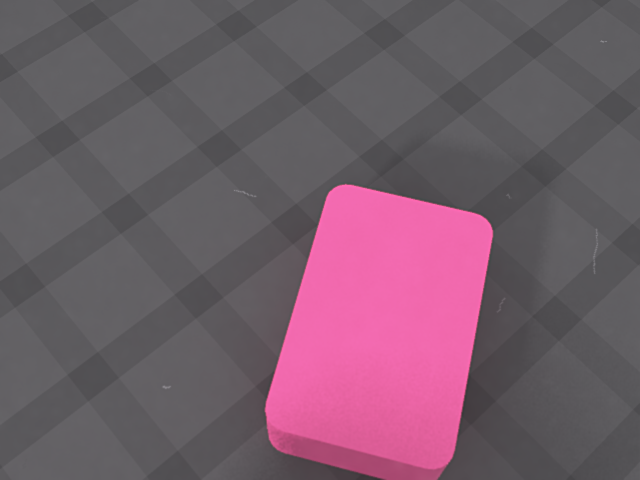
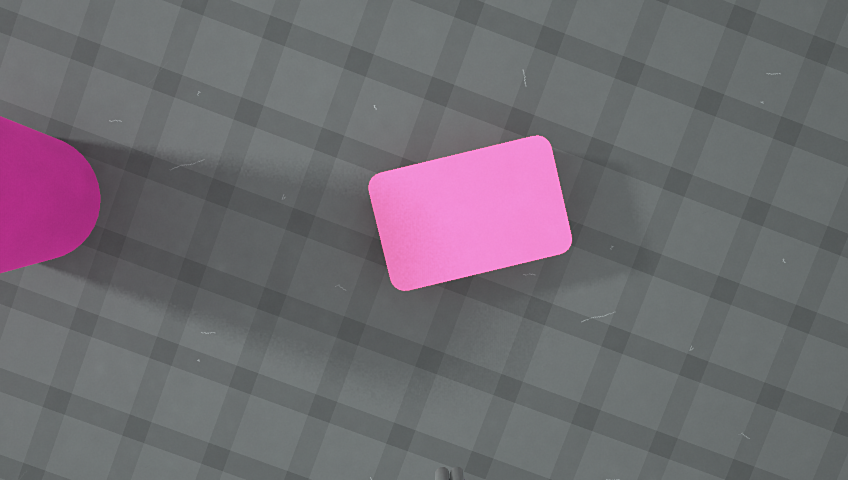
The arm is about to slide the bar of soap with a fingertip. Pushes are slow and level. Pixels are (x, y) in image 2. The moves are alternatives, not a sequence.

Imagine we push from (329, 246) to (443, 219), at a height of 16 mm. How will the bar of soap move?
It slides along with almost no turn.

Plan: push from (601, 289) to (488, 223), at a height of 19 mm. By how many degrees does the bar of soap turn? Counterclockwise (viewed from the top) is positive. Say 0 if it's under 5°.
15

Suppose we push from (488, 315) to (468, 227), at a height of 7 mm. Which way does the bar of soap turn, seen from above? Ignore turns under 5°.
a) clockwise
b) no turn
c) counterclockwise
b
